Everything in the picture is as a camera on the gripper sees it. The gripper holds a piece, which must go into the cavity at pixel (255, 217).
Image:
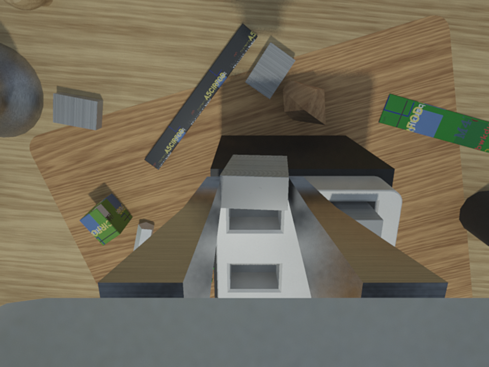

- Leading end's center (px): (259, 168)
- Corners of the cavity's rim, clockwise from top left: (228, 202), (282, 202), (281, 231), (228, 231)
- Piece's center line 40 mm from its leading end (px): (254, 192)
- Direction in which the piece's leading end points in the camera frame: [0.10, -0.28, 0.95]
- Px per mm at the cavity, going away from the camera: 1.5
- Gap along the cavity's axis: 25.2 mm
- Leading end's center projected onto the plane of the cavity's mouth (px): (257, 156)
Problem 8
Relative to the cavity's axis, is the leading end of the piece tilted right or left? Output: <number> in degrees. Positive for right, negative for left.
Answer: 5
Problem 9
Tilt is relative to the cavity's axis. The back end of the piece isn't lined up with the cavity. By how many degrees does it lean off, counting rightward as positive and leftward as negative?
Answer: -5°
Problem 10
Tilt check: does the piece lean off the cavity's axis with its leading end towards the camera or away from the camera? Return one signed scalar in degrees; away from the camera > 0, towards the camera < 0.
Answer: 3
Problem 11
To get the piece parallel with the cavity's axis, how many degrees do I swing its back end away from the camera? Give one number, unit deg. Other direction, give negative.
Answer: 3
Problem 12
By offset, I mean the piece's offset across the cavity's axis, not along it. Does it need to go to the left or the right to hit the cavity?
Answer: left
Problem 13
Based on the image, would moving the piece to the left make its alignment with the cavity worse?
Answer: No
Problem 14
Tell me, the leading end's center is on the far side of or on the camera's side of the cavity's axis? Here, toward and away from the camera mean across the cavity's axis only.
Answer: Camera's side
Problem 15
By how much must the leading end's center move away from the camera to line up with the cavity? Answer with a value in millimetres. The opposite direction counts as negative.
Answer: 38.7
